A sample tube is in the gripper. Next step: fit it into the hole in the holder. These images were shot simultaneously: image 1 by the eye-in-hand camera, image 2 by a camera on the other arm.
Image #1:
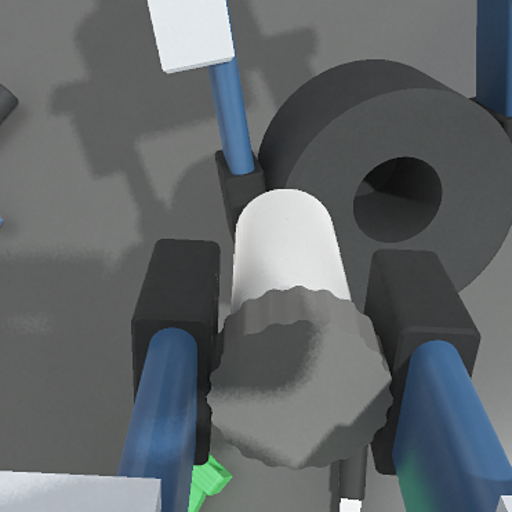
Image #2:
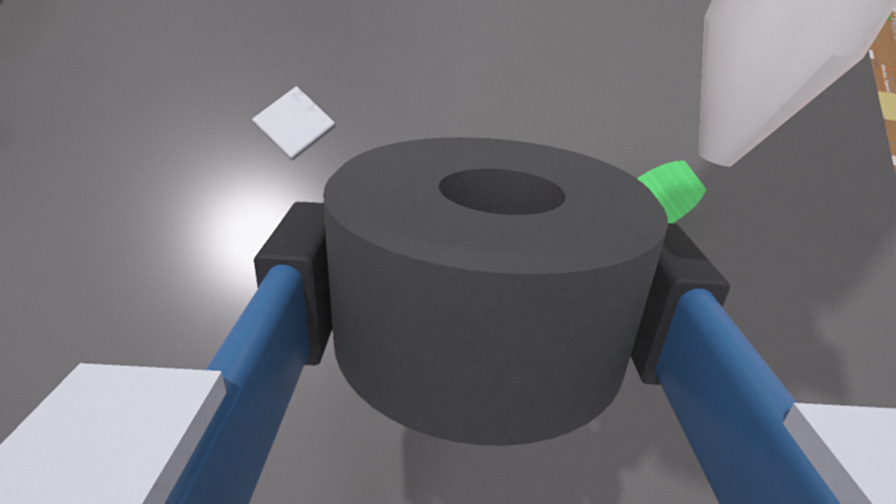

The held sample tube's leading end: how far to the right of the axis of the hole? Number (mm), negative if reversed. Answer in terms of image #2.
30.5

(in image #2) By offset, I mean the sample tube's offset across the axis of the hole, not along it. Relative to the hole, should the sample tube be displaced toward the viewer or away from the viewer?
Away from the viewer

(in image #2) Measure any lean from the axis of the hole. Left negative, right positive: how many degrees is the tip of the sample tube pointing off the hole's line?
-10°

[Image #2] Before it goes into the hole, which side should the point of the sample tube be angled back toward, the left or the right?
It should be angled back toward the right.
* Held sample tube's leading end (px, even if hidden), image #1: (281, 203)
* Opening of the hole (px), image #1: (397, 201)
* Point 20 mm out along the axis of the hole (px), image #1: (431, 237)
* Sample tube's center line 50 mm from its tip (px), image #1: (292, 325)
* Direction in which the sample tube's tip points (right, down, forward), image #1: [0.03, -0.48, 0.88]
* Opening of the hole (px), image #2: (501, 189)
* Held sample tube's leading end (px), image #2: (714, 159)
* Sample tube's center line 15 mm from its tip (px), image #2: (772, 50)
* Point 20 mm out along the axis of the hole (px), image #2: (515, 65)
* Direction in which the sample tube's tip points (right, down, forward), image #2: [-0.21, 0.83, 0.51]
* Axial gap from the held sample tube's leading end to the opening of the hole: 10.3 mm
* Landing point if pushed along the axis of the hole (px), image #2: (694, 224)
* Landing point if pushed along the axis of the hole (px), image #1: (272, 185)
